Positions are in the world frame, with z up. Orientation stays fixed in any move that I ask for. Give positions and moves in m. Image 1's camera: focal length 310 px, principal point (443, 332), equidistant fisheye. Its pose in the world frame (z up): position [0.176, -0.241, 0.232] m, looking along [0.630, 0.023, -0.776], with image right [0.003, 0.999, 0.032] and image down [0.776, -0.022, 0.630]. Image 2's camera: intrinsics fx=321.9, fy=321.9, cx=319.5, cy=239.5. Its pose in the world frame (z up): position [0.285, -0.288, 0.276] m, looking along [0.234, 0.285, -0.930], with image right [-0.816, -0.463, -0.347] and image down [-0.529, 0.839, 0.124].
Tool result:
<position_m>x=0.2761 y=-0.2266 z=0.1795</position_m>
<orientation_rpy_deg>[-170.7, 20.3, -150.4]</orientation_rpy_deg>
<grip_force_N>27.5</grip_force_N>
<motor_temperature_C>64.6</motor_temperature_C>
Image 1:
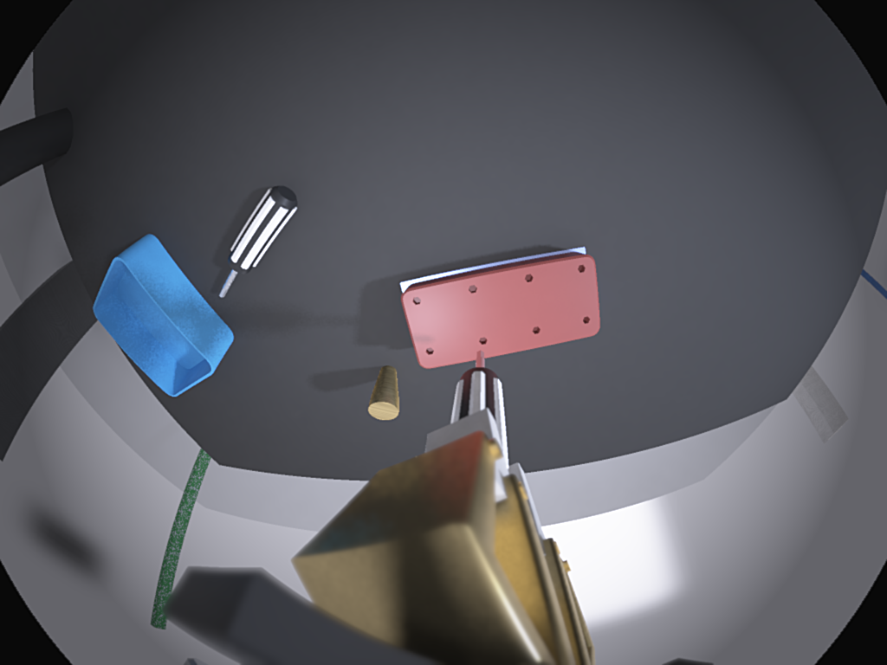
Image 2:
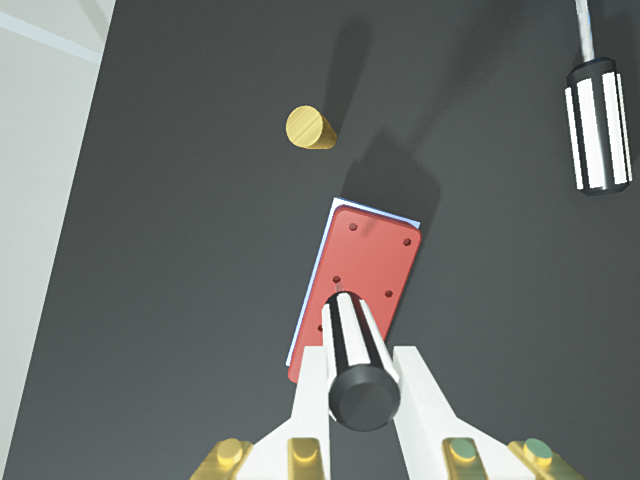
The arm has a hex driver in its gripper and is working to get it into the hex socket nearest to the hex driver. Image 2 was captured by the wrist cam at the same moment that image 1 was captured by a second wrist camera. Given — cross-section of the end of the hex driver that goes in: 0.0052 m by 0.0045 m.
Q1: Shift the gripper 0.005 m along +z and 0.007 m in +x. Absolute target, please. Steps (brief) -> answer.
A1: Now at x=0.2761 y=-0.2266 z=0.1795
Move by x=0.0070 y=0.0000 z=0.0050
x: 0.2761 + 0.0070 = 0.2831
y: -0.2266 + 0.0000 = -0.2266
z: 0.1795 + 0.0050 = 0.1845
So: x=0.2831 y=-0.2266 z=0.1845
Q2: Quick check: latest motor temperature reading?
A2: 64.6 C
